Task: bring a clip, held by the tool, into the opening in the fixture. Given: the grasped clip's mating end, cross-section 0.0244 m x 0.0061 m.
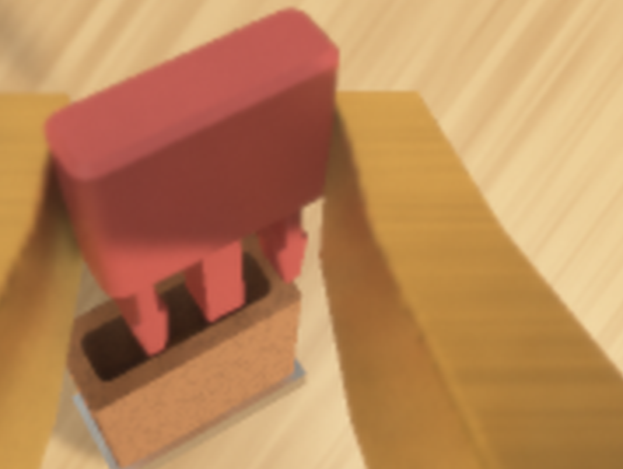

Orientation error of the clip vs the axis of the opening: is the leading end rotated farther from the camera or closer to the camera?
Closer
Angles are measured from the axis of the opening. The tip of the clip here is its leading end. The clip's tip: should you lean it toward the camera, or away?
away
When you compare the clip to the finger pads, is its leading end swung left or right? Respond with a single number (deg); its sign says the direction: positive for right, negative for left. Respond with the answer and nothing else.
+3
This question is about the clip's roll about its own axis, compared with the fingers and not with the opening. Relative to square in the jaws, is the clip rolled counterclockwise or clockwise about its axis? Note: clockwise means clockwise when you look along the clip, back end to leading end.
Counterclockwise
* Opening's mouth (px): (177, 314)
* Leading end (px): (214, 296)
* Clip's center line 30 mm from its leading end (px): (199, 147)
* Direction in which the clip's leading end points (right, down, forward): [0.05, 0.54, 0.84]
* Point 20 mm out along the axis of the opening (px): (164, 245)
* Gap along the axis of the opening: 5.0 mm
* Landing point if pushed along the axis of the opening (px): (215, 312)
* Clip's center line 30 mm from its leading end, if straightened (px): (204, 173)
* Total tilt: 6°
